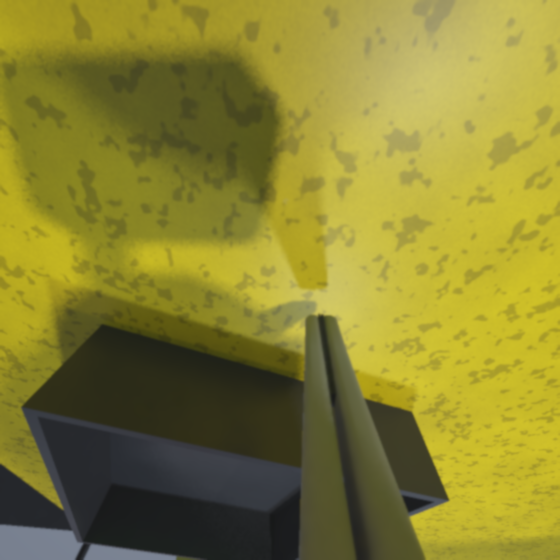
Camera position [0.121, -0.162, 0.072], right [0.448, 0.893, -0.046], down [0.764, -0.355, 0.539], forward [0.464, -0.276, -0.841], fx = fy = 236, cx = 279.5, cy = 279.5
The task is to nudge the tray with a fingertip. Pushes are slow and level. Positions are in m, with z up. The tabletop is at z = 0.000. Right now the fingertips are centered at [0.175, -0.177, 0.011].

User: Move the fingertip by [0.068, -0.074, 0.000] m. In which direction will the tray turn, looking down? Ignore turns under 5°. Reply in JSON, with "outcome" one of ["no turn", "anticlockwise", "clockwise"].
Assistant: {"outcome": "no turn"}

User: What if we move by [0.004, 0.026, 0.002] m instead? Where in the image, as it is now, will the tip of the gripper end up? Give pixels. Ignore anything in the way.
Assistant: [402, 308]
